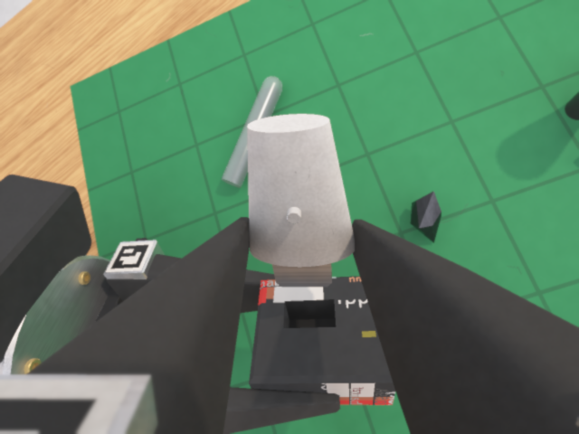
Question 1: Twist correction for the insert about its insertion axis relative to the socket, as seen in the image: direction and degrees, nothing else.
counterclockwise 2.0°

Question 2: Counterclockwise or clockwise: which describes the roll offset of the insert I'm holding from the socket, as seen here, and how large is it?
Clockwise, 2.0°.

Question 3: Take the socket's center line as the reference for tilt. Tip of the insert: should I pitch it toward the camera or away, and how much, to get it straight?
Away, 4.6°

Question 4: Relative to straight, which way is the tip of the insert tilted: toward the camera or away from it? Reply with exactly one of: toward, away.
toward

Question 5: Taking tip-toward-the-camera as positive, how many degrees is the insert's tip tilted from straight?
4.6 degrees

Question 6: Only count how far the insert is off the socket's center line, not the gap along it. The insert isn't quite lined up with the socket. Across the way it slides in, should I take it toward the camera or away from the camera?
toward

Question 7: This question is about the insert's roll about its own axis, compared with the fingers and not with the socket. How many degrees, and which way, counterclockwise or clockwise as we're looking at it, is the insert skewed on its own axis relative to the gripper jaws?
5.8 degrees clockwise

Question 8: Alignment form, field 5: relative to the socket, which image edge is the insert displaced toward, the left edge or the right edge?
Right edge

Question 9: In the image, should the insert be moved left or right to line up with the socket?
Left

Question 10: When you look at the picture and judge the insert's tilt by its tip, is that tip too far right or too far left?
The tip is too far left.

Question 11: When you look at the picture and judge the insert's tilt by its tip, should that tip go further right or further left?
The tip should go further right.
